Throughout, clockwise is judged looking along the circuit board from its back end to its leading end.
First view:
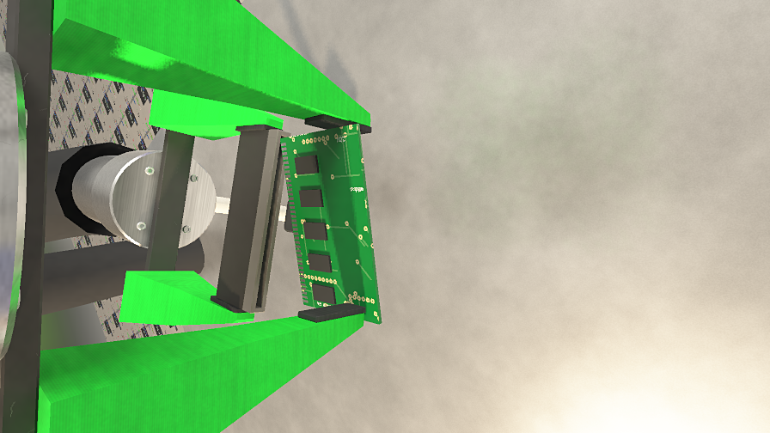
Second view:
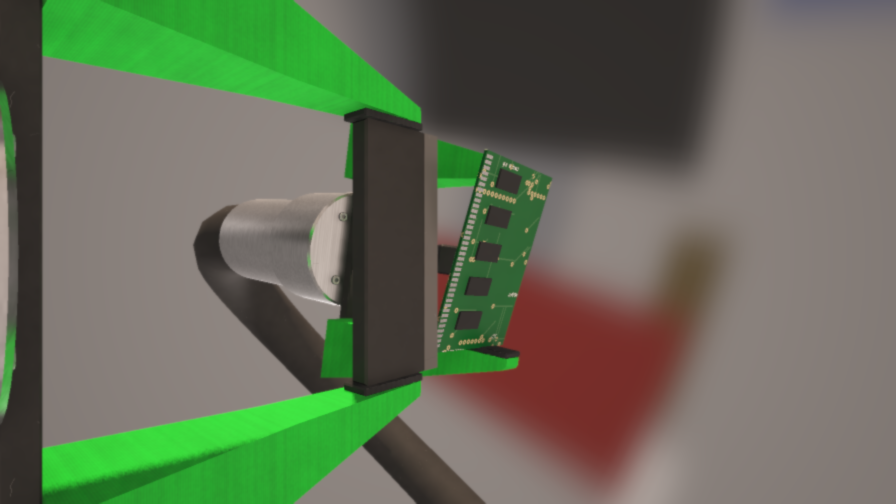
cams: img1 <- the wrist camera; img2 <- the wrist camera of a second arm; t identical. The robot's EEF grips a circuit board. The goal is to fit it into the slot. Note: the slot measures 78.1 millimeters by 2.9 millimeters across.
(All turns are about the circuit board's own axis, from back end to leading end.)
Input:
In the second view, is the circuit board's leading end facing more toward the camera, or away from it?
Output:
toward

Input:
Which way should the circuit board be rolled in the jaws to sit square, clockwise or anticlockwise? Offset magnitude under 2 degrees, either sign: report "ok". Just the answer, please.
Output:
clockwise

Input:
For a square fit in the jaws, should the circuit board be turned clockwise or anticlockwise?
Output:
clockwise
